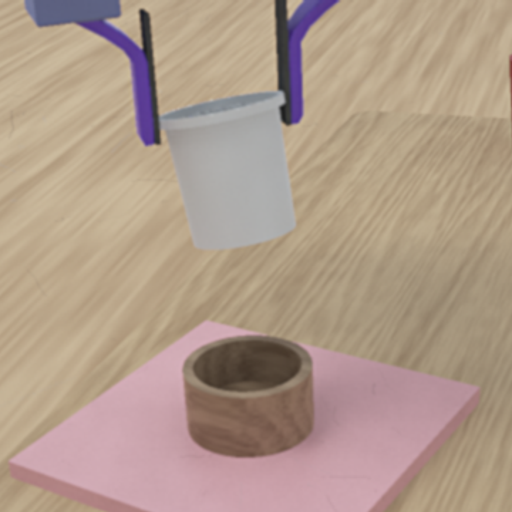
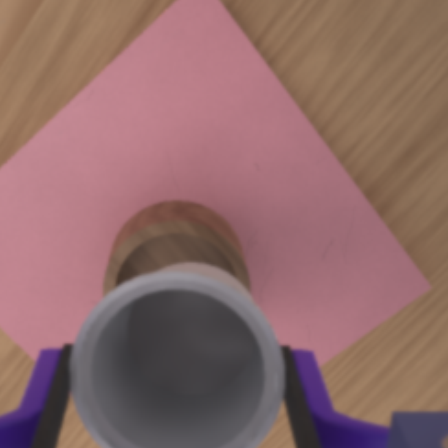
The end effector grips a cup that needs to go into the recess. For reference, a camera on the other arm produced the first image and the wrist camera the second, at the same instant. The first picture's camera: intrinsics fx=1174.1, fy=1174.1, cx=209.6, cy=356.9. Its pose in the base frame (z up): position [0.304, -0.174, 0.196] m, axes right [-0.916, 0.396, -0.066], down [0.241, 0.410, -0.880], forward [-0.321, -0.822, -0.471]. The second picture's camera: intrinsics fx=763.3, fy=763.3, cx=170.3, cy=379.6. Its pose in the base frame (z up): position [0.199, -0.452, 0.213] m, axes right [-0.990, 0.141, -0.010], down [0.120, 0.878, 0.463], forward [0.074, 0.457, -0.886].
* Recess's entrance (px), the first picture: (247, 364)
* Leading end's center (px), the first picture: (244, 234)
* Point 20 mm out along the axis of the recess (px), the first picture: (242, 287)
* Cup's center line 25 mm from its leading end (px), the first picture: (222, 124)
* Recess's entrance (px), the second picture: (176, 293)
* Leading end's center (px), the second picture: (191, 332)
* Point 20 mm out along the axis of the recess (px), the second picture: (176, 332)
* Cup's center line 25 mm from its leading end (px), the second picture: (178, 371)
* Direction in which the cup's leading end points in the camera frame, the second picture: [0.10, -0.27, 0.96]
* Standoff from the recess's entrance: 31 mm
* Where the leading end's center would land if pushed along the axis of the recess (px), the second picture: (189, 271)
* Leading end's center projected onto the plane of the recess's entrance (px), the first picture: (251, 353)
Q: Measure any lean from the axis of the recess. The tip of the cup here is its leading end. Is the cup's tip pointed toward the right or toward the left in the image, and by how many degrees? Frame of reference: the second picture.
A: Toward the right, 5°
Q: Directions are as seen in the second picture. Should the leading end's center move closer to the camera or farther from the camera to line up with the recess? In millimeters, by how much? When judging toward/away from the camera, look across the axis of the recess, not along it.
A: Farther, 5 mm
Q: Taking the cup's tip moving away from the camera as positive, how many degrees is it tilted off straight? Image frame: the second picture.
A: 12°
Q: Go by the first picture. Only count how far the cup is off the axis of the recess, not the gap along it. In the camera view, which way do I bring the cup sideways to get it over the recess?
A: To the left
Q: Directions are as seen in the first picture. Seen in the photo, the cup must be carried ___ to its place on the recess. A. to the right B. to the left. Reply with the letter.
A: B
